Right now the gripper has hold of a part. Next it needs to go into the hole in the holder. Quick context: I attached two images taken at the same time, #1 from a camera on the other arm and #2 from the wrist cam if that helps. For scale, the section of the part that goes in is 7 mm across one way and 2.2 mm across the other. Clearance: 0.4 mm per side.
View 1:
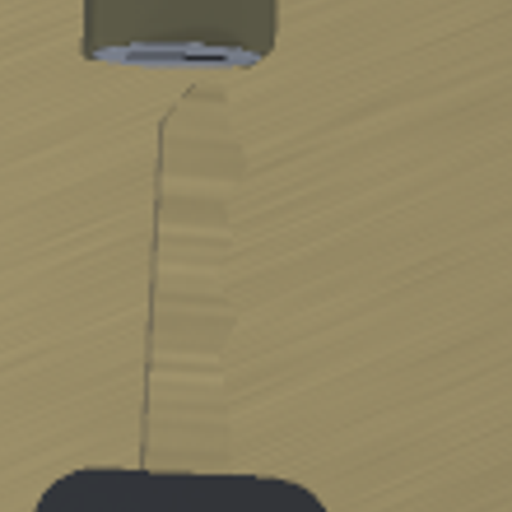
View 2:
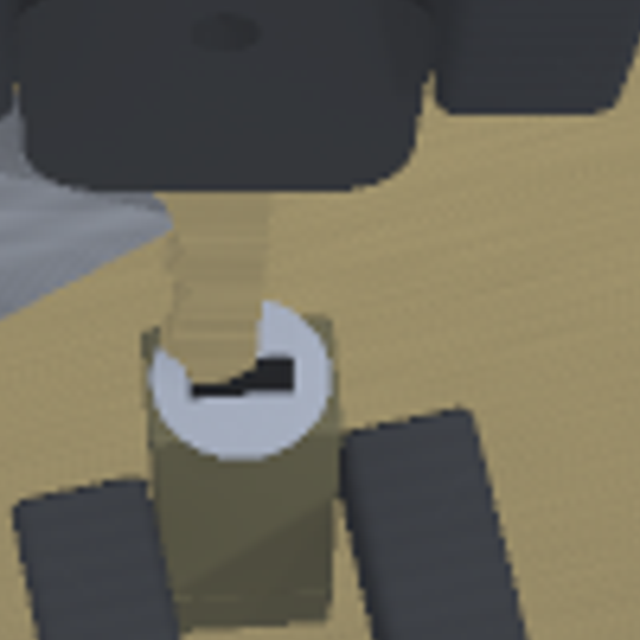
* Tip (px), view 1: (208, 85)
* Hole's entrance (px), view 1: (176, 56)
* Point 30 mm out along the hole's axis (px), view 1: (167, 444)
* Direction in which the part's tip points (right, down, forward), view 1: [0.06, -1.00, 0.07]
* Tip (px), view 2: (206, 368)
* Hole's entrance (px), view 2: (240, 377)
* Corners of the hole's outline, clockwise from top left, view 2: (186, 362), (292, 355), (295, 392), (188, 399)
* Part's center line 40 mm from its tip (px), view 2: (220, 85)
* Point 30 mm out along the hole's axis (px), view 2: (236, 164)
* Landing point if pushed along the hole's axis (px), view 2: (206, 382)
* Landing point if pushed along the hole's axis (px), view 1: (208, 57)
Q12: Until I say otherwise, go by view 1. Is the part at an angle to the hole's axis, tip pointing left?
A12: No
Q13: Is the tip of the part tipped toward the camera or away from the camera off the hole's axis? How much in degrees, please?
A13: Away, 3 degrees
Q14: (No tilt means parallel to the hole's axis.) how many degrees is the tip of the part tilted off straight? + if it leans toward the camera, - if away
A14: -3°
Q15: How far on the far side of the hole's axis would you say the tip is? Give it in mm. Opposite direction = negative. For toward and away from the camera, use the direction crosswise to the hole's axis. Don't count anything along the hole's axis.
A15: 0
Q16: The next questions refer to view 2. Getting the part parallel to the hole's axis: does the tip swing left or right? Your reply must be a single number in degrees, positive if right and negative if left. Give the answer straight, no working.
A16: +2
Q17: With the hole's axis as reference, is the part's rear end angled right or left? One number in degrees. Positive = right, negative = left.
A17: +2
